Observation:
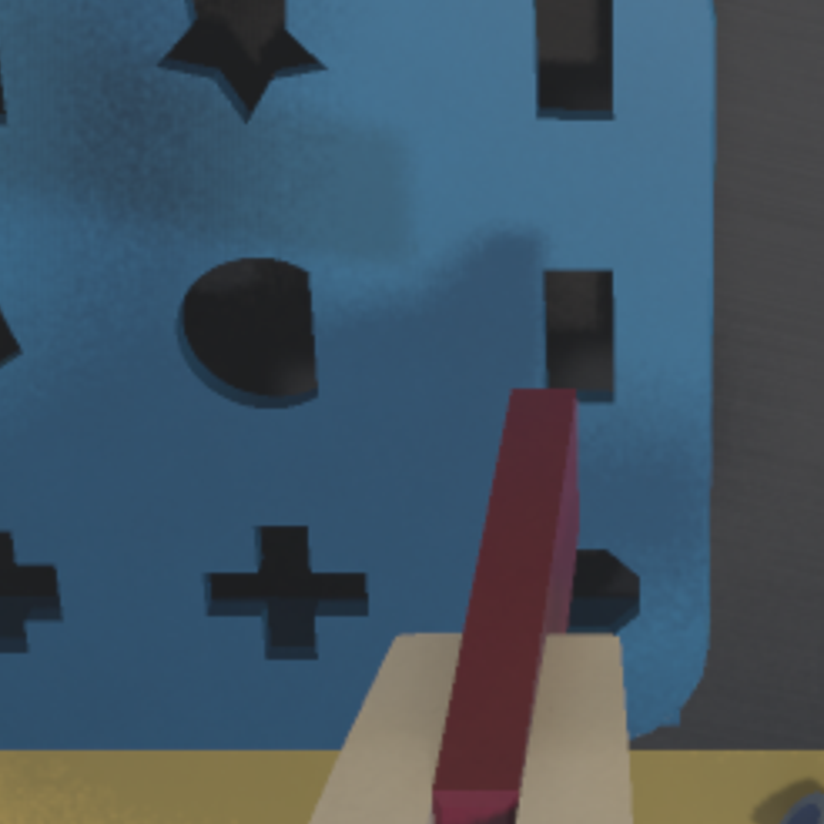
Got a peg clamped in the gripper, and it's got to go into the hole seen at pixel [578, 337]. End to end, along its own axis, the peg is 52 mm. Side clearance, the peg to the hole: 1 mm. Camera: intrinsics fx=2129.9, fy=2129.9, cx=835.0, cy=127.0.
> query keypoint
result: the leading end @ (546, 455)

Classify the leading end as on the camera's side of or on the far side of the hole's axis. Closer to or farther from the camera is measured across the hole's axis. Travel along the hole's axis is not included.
camera's side
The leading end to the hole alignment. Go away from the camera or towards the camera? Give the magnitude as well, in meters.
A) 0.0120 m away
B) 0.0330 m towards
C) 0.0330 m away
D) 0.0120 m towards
A
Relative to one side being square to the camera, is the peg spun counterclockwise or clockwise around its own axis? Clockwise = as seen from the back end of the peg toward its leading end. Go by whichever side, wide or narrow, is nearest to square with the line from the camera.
counterclockwise
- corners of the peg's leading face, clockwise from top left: (520, 390), (569, 391), (571, 518), (524, 517)
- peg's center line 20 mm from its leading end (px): (524, 591)
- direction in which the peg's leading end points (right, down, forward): [-0.04, -0.40, 0.92]
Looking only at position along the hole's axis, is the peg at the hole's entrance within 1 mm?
no
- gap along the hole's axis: 0.0427 m
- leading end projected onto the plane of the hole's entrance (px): (581, 237)
